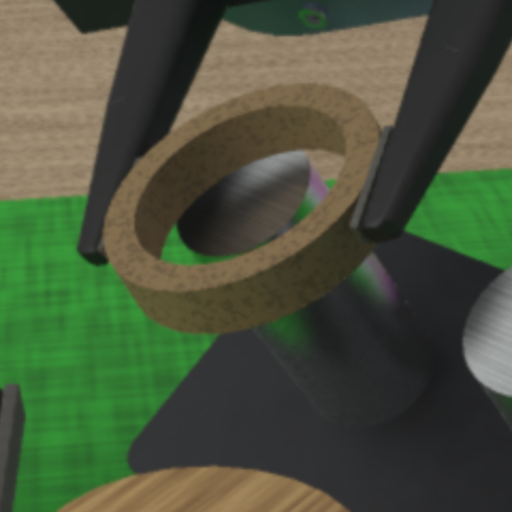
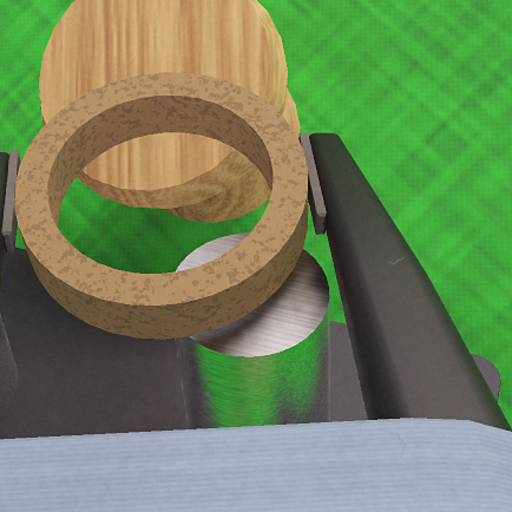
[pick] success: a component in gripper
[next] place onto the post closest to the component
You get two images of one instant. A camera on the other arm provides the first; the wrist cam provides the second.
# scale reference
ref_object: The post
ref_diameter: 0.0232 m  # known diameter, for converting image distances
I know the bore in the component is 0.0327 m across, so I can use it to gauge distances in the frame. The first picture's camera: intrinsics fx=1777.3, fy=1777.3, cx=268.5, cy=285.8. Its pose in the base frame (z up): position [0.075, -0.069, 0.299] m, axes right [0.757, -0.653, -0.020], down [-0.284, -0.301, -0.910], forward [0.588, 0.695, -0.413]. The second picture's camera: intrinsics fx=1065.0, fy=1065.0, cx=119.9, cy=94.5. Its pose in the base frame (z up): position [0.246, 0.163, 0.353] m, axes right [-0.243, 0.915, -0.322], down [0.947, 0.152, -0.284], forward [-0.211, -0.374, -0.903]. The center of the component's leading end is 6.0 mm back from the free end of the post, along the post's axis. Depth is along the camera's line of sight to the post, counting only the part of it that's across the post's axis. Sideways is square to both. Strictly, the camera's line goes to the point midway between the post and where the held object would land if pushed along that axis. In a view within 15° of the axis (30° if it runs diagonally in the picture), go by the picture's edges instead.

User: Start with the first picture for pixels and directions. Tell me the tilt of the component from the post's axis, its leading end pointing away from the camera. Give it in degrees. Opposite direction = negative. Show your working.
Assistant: If it were straight, the component would be seen about 49° from end-on
It's seen about 55° from end-on
Its rear end leans 55 - 49 = 6° farther from the camera, so its leading end points closer to the camera
So: -6

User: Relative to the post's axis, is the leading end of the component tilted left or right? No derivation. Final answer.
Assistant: Left

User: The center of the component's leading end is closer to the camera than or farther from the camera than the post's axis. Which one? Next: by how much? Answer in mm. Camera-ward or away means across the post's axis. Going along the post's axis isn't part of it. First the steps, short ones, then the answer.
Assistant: The first picture: leading end at (263, 227), post at (242, 196)
The second picture: leading end at (165, 214), post at (248, 291)
Let g be the gap along the axis, d the offset away from the first picture's camera, and s the offset to the right in the first picture
s ≈ -0.3 mm
In the first picture it looks -5.3 mm out along the axis: 0.77 g + 0.64 d = -5.3
In the second picture it looks 12.0 mm out along the axis: 0.65 g - 0.5 d - 0.57 s = 12.0
Solving: g = 6.1 mm, d = -15.7 mm
So: Closer, 15.7 mm
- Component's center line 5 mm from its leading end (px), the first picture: (249, 201)
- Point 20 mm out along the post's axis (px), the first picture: (178, 110)
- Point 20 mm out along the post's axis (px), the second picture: (240, 192)
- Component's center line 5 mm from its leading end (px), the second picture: (161, 194)
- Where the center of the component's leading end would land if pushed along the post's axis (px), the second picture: (168, 242)
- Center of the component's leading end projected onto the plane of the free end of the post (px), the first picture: (281, 252)

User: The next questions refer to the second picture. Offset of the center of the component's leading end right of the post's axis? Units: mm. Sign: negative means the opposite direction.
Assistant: -11.0

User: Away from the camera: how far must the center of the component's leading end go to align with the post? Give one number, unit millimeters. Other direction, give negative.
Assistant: -11.2

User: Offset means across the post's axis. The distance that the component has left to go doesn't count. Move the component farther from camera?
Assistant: No
